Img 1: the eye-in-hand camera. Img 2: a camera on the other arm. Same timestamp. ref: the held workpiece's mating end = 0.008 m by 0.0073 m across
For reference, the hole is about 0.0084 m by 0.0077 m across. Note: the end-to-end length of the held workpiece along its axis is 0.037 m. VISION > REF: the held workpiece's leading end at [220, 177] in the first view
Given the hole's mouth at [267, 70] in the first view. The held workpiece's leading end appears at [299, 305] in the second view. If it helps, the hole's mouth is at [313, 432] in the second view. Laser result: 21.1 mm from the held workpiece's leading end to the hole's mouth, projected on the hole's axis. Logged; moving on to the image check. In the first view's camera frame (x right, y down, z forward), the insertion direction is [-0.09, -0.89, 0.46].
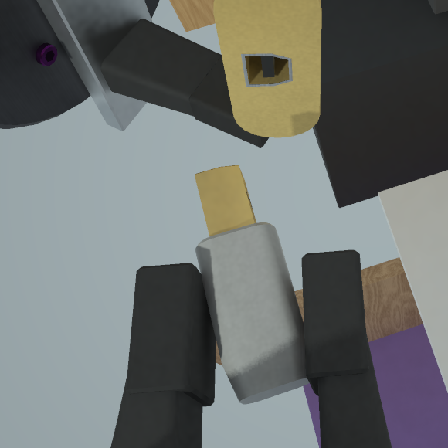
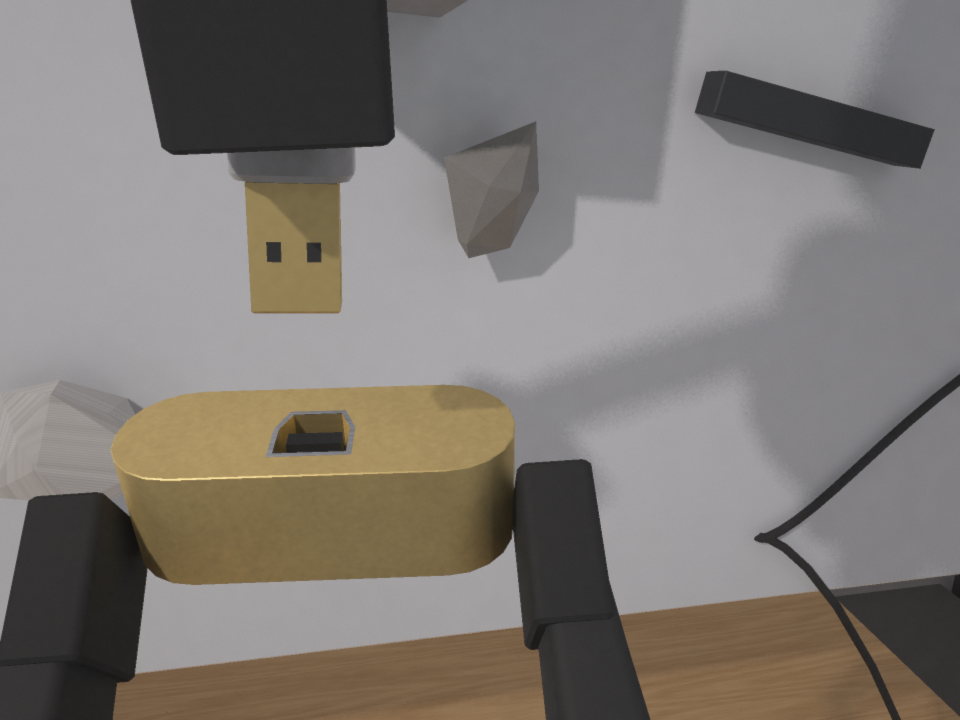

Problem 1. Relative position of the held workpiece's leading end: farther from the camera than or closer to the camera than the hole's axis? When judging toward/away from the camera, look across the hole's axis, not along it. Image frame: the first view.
Farther

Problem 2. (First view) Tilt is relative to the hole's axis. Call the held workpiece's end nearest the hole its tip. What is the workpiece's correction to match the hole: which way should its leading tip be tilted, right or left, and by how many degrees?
Right, 14.1 degrees

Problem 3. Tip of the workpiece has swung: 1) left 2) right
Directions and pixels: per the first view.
1

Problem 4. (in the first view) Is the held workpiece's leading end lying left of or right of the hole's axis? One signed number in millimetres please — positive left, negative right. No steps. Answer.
8.2

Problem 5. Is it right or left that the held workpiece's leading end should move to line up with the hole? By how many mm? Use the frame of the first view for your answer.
Right, 8.2 mm

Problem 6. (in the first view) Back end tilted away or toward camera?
away

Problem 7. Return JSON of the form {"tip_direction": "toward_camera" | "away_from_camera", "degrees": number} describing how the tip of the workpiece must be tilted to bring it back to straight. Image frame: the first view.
{"tip_direction": "away_from_camera", "degrees": 1.5}

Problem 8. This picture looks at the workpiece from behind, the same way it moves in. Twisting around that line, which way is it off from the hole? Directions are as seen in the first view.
Counterclockwise.

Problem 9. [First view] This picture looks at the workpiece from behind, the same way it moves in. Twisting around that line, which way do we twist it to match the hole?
Clockwise.
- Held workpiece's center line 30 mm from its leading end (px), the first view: [264, 345]
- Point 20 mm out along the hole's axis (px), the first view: [269, 163]
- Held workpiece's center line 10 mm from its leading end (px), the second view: [296, 199]
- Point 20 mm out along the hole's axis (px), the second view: [292, 278]
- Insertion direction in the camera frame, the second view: [0.01, 0.86, 0.51]
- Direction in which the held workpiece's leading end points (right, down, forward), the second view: [-0.03, 0.96, 0.29]
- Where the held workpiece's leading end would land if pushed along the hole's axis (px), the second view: [323, 477]
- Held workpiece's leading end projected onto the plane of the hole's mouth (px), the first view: [223, 78]

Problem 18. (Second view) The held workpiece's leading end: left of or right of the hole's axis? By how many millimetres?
Right, 0.4 mm

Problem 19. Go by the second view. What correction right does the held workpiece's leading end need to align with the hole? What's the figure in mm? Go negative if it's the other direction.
-0.4
